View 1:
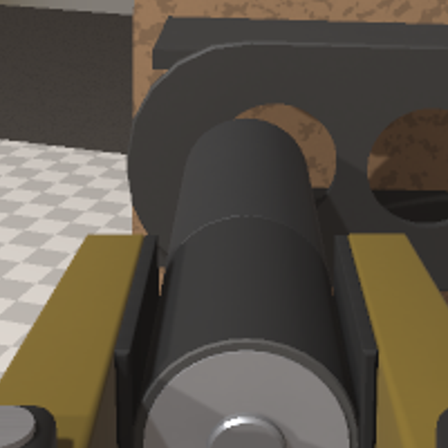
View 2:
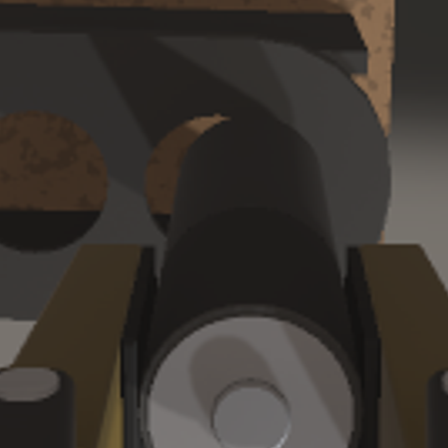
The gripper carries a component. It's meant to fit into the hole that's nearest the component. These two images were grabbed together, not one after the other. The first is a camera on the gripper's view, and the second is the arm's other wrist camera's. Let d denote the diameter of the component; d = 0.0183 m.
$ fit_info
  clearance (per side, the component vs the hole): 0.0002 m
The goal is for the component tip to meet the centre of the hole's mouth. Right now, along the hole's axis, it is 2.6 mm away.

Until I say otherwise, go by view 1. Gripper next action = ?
Move the component 4.3 mm right and 0.9 mm toward the camera. Then slide it straight in.
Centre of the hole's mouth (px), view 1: [274, 164]
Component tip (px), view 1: [246, 177]
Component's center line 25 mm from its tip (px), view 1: [246, 245]
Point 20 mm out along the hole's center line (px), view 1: [279, 213]
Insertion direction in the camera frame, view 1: [0.00, -0.19, 0.98]
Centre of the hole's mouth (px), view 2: [217, 187]
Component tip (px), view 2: [250, 185]
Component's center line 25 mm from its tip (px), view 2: [250, 250]
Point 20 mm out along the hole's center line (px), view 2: [213, 237]
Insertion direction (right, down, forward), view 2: [0.00, -0.16, 0.99]
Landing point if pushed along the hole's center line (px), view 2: [250, 179]
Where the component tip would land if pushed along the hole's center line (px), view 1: [246, 171]
